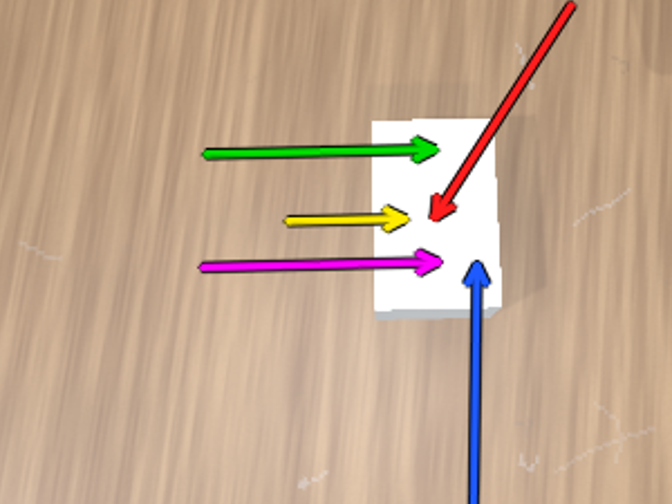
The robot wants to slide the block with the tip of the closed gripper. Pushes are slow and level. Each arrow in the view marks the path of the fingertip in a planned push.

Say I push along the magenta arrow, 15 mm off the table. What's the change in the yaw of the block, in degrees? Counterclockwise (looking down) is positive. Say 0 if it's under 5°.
28
